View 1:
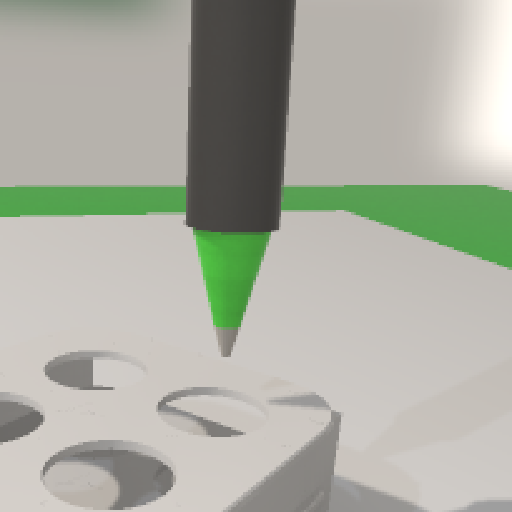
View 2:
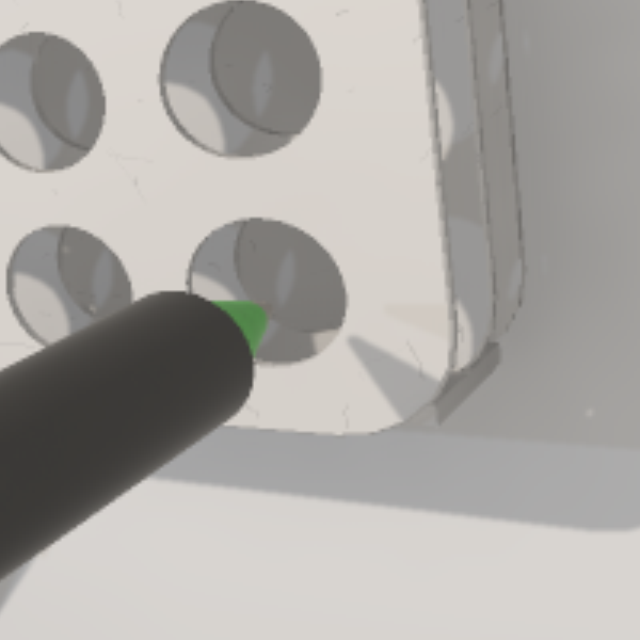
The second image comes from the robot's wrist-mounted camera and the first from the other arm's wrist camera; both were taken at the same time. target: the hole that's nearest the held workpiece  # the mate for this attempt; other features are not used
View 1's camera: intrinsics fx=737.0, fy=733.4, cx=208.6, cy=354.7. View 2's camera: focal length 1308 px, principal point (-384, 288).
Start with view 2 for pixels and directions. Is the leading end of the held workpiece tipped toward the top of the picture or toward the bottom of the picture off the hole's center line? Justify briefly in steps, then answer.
Leading end at (267, 307)
50 mm back along its center line: (78, 421)
If it were straight, that would be at (74, 439)
The difference has a component of 18.0 px toward the top of the picture
At about 8.08 px/mm, that's 18.0 / 8.08 = 2.2 mm
Its tail end leans asin(2.2 / 50) = 3° that way, so its leading end points toward the bottom of the picture
Answer: Down
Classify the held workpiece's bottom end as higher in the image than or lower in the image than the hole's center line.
Higher
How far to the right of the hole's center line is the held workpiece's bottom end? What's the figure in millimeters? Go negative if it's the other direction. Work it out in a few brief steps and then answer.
Leading end at (267, 307), hole at (263, 293)
Gap along the axis ≈ 9.8 mm
Pushed straight in, it lands at (297, 287)
Its miss has a component of 32.1 px right
Scale that way ≈ 7.64 px/mm
Offset = 32.1 / 7.64 = 4.2 mm
Answer: 4.2
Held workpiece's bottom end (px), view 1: (225, 356)
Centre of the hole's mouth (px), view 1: (212, 410)
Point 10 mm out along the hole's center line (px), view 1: (216, 363)
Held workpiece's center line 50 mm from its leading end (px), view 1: (239, 84)
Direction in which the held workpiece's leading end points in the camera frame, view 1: [-0.04, 0.94, 0.34]
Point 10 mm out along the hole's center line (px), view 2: (231, 314)
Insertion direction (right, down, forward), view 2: [0.73, -0.28, 0.62]
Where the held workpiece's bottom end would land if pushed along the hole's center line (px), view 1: (222, 401)
